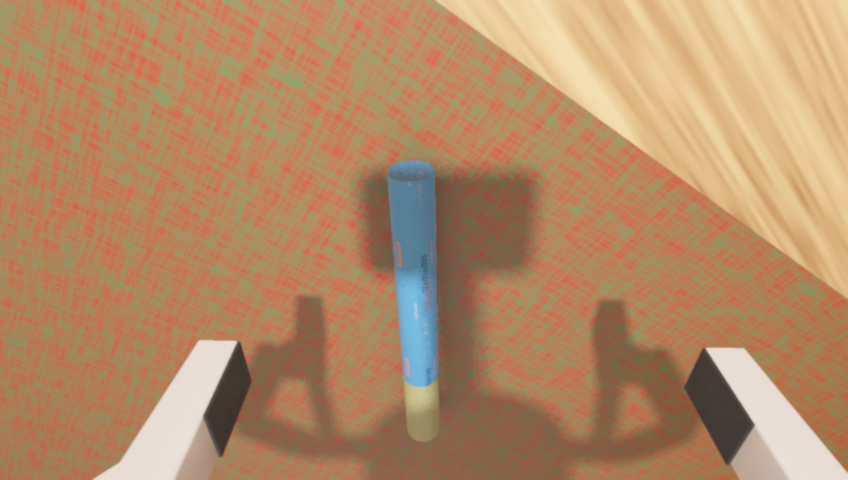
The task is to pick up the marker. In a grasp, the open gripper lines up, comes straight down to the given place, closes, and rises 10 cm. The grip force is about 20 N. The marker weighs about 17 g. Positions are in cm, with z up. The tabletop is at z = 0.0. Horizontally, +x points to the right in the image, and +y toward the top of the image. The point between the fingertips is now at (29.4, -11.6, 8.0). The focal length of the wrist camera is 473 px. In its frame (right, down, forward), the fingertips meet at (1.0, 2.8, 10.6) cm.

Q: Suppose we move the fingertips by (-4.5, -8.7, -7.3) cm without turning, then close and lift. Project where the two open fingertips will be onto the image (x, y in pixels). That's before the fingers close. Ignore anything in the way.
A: (238, 368) and (458, 371)

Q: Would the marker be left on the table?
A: No

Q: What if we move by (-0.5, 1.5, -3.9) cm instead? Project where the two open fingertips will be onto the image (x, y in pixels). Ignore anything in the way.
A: (264, 215) and (625, 220)

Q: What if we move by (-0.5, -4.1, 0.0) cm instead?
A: (260, 465) and (626, 471)

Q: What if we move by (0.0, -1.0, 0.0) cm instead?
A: (253, 390) and (677, 396)

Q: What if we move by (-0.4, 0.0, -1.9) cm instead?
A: (254, 303) and (641, 309)

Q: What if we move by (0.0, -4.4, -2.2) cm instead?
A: (297, 402) and (615, 407)

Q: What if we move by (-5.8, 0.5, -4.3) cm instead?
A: (93, 235) and (432, 240)

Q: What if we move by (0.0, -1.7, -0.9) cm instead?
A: (270, 380) and (656, 386)
